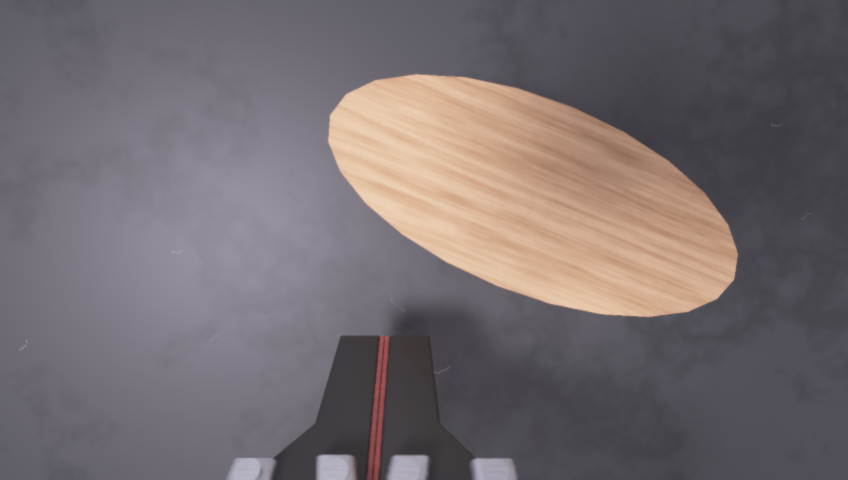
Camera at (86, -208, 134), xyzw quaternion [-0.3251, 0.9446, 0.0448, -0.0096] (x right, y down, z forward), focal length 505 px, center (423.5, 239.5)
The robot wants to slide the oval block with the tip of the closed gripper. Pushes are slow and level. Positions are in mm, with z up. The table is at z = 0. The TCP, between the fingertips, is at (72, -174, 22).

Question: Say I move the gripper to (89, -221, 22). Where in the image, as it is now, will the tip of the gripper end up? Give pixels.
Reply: (453, 137)

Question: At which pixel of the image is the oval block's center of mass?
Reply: (518, 197)

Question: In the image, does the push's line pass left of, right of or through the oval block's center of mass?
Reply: Left of it

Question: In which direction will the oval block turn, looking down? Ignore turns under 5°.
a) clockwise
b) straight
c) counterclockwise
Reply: a

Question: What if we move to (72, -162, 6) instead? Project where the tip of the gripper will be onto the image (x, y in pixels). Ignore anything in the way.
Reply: (362, 366)

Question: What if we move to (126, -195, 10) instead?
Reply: (265, 133)
